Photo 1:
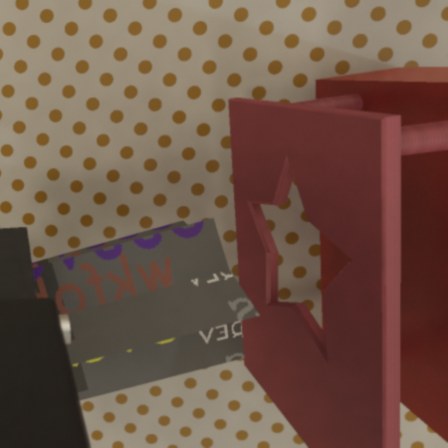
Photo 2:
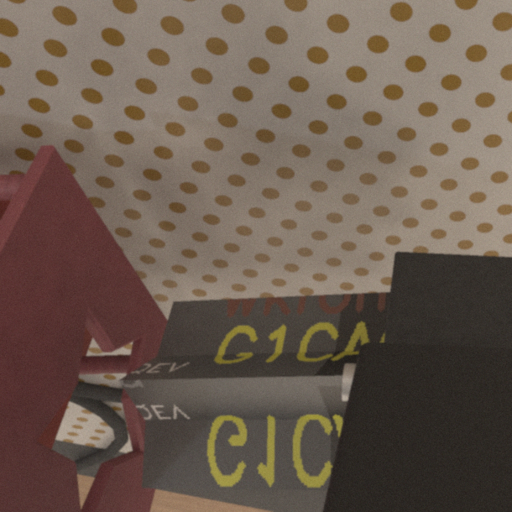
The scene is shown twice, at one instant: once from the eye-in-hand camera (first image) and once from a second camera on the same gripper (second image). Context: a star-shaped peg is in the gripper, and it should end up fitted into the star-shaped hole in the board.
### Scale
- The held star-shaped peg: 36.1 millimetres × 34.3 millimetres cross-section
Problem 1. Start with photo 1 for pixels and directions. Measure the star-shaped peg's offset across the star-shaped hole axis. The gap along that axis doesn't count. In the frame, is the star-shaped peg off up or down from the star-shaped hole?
down
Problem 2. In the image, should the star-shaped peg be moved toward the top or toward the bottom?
Top
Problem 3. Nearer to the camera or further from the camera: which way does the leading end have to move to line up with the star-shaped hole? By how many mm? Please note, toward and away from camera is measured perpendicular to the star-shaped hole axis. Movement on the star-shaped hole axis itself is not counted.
Nearer, 3.2 mm
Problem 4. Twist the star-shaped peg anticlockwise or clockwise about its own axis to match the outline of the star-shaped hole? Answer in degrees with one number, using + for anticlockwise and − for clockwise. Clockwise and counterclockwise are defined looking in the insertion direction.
+18
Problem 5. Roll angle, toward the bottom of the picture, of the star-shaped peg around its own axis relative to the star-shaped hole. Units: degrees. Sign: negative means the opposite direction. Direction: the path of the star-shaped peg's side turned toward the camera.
+18
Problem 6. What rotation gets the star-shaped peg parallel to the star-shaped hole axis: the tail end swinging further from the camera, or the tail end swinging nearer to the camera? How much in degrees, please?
Further, 1 degree
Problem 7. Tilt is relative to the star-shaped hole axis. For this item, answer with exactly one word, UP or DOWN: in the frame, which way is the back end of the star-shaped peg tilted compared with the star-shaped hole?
DOWN
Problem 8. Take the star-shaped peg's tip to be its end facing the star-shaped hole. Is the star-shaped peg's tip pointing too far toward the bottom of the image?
No
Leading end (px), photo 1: (217, 280)
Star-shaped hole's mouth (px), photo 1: (290, 254)
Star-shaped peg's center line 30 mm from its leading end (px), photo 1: (97, 312)
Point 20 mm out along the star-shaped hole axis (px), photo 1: (202, 264)
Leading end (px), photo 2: (174, 393)
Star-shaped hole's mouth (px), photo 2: (105, 411)
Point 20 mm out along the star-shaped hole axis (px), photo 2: (197, 408)
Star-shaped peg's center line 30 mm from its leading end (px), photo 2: (310, 390)
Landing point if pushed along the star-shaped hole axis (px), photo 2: (97, 395)
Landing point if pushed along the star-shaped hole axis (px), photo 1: (288, 272)
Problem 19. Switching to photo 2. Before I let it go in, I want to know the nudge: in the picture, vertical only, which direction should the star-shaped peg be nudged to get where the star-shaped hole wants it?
Down
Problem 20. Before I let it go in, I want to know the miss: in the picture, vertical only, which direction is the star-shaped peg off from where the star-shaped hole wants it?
Up
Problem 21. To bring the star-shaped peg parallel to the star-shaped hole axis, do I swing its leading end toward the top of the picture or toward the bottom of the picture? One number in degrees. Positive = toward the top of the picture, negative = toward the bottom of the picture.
-1
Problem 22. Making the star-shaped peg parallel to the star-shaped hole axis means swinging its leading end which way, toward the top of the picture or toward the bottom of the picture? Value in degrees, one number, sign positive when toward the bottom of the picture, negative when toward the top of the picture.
+1
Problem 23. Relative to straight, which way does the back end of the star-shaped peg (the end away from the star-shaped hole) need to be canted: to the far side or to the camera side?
Far side
